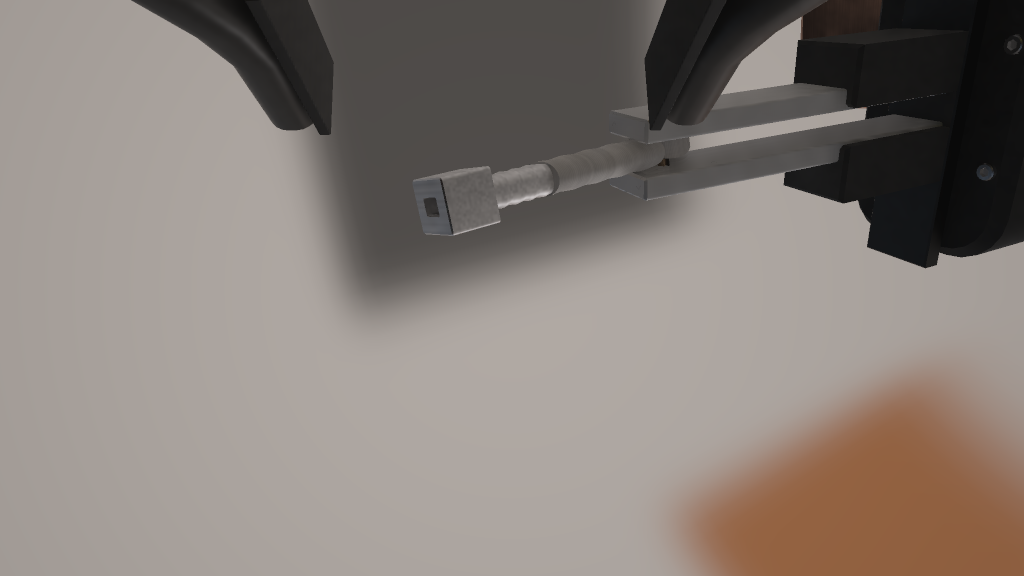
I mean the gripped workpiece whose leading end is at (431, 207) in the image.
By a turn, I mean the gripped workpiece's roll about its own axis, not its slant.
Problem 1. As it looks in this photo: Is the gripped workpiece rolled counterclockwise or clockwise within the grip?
counterclockwise
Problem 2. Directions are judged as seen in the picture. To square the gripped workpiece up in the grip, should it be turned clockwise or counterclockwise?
clockwise
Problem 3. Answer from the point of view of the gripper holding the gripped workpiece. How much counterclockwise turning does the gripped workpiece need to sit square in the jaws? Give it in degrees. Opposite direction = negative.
13
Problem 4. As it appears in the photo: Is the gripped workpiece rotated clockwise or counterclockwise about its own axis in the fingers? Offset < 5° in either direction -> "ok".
counterclockwise
